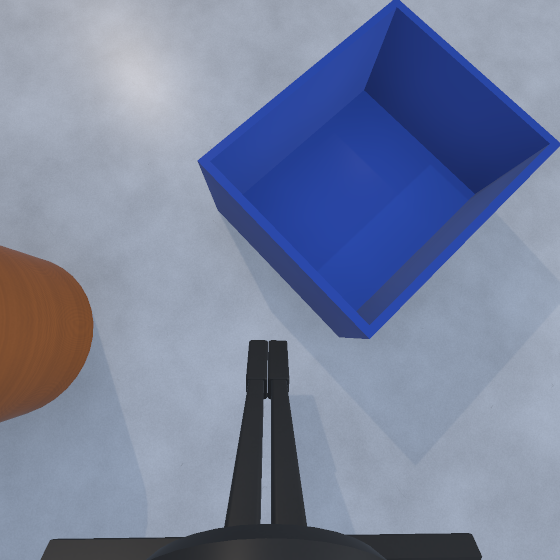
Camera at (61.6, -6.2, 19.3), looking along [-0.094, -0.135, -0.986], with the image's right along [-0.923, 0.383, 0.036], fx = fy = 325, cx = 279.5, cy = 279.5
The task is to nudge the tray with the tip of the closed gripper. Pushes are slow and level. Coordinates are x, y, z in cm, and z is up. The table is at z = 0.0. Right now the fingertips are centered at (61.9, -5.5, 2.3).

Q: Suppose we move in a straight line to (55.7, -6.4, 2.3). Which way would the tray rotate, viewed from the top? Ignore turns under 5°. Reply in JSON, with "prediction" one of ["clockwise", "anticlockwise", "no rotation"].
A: {"prediction": "anticlockwise"}
